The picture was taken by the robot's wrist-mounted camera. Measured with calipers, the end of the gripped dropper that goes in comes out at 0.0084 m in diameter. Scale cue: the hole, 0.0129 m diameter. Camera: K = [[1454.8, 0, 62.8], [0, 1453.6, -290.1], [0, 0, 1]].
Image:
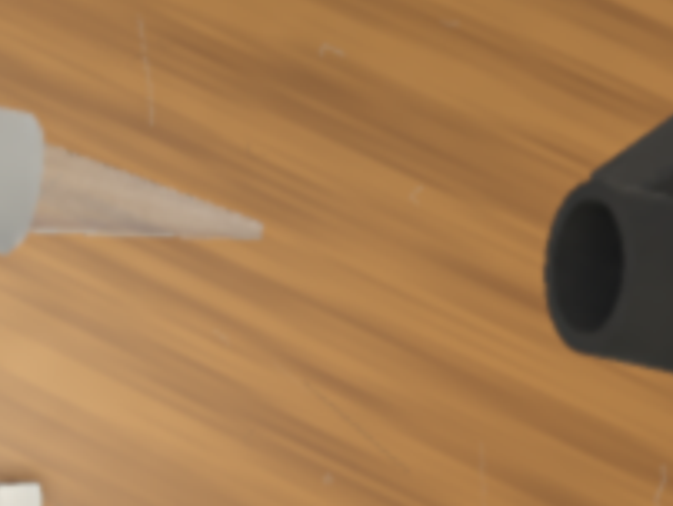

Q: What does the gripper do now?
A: Shift the gripped dropper 3.4 mm up in the image and 2.9 mm towards the camera. Then slide it straight in.
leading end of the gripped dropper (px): (259, 230)
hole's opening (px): (587, 265)
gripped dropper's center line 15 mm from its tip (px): (112, 201)
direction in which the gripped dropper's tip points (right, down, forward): [0.96, 0.24, 0.16]
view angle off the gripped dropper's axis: 69°

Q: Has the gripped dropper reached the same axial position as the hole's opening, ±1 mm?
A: no
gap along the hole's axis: 32.8 mm
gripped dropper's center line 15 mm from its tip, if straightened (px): (111, 198)
